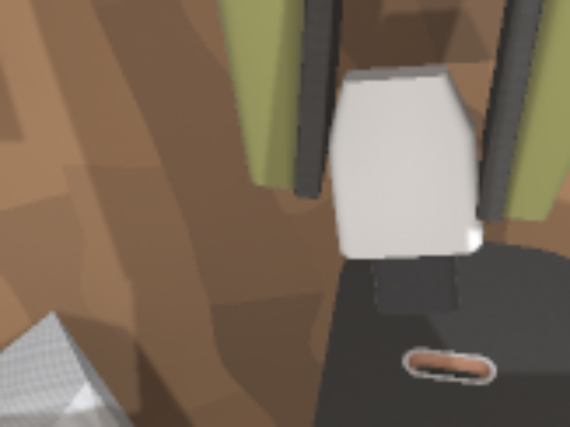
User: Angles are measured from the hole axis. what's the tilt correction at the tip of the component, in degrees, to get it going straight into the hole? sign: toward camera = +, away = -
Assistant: -17.1°

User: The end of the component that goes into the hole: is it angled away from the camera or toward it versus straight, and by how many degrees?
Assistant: Toward the camera, 17.1°

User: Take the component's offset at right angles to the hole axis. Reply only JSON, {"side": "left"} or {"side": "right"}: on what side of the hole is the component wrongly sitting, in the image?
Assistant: {"side": "left"}

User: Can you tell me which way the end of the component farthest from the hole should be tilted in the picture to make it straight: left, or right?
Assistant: Right
